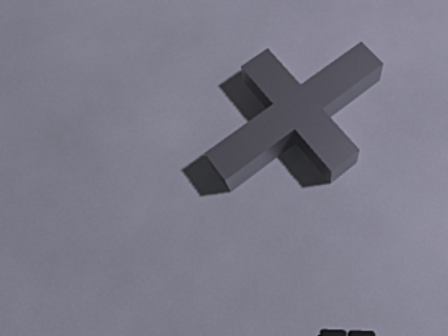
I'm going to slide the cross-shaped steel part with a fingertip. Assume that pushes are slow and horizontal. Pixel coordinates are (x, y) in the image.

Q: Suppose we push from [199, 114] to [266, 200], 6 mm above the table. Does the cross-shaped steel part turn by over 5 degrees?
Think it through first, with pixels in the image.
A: In the image, it goes mostly down.
The center of mass is at [298, 114].
The push's line passes left of the center of mass.
Pushing down, left of the center of mass, turns it counterclockwise.
Answer: Yes
